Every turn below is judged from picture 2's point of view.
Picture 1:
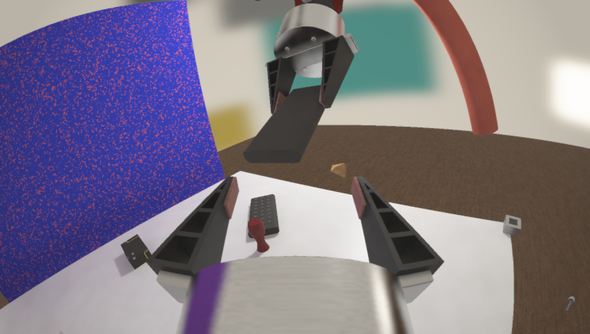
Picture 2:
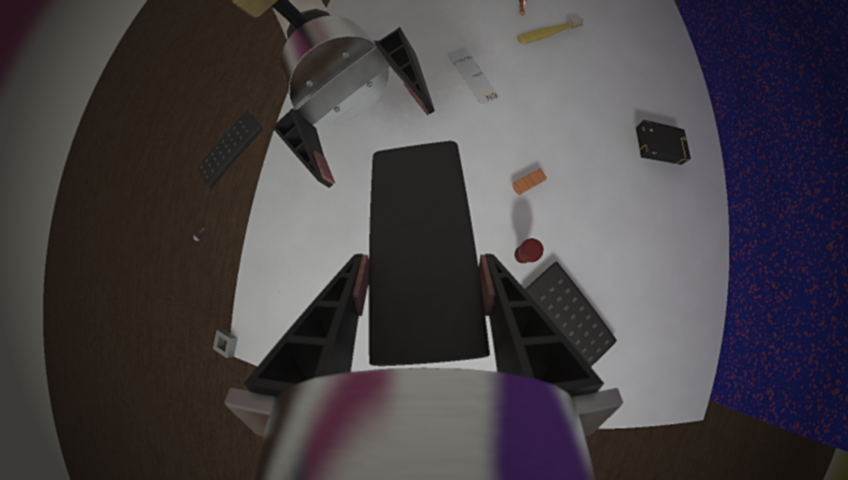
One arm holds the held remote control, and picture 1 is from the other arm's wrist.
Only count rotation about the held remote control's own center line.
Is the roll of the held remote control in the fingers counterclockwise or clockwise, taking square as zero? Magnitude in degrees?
8° counterclockwise
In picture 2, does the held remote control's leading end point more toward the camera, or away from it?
away
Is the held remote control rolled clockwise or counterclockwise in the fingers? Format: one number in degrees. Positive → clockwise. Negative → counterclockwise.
-8
